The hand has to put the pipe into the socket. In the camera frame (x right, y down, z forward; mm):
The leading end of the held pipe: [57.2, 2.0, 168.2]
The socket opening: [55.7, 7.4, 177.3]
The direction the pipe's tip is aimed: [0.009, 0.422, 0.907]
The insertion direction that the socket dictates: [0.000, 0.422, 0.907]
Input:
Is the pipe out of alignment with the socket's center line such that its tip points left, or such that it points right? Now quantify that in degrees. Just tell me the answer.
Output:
Right, 1°
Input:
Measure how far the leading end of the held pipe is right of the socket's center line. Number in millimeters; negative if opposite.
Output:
+1.5
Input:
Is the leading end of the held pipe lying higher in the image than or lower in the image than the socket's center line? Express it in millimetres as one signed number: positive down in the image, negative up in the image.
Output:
-1.0
